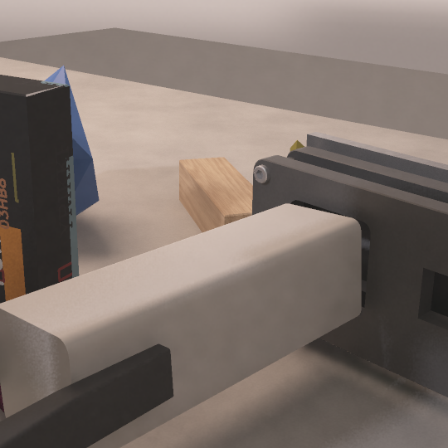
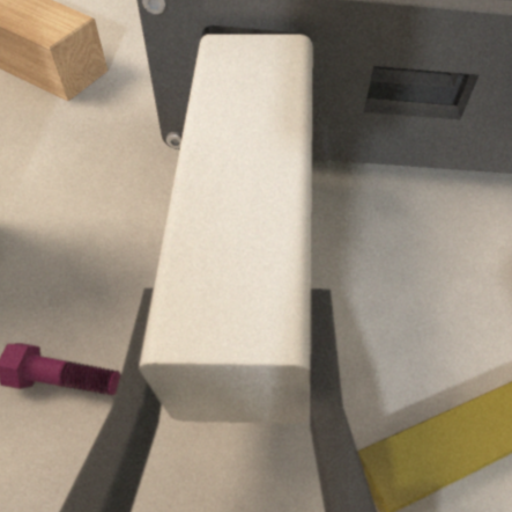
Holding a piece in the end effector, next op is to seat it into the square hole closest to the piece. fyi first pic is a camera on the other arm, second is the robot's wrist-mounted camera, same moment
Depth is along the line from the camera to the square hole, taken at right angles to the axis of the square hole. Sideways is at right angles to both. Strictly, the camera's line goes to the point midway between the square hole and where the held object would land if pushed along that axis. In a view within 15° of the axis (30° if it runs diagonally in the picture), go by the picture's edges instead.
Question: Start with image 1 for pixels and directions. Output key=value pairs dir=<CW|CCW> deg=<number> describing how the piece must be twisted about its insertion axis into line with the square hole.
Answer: dir=CW deg=5
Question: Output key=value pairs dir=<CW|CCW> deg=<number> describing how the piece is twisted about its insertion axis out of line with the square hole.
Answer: dir=CCW deg=5
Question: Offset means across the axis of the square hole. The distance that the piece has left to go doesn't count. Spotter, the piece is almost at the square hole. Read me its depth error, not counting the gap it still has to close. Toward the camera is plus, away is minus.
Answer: +1.5 mm
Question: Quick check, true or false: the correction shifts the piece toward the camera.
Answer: False
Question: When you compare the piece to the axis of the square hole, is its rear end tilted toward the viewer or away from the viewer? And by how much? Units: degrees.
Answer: 1 deg away
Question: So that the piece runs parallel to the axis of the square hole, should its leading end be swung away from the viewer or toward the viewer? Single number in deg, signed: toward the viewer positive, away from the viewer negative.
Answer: -1
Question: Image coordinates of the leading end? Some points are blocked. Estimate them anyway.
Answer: (320, 259)
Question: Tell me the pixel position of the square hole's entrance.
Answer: (326, 257)
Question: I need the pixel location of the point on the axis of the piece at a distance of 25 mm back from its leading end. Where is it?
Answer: (271, 280)
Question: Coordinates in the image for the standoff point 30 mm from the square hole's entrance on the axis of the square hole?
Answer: (268, 283)
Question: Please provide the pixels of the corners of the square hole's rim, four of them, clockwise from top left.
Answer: (290, 197), (371, 224), (363, 320), (285, 287)
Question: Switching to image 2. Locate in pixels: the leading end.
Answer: (259, 86)
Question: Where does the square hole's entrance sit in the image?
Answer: (257, 81)
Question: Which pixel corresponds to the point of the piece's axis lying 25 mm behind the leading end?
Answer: (254, 138)
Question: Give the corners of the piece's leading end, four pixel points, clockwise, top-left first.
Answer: (198, 34), (312, 35), (310, 130), (214, 129)
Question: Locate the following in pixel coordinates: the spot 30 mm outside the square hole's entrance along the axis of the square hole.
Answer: (252, 141)
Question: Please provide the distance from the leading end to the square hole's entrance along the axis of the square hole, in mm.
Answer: 4.8
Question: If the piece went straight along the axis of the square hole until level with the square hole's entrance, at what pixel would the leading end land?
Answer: (260, 77)
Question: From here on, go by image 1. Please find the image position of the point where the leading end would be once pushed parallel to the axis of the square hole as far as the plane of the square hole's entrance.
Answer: (328, 255)
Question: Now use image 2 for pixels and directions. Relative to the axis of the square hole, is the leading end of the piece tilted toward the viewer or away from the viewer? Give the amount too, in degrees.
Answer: 0 deg
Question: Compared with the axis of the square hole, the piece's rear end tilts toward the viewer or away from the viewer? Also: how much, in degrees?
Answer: 0 deg
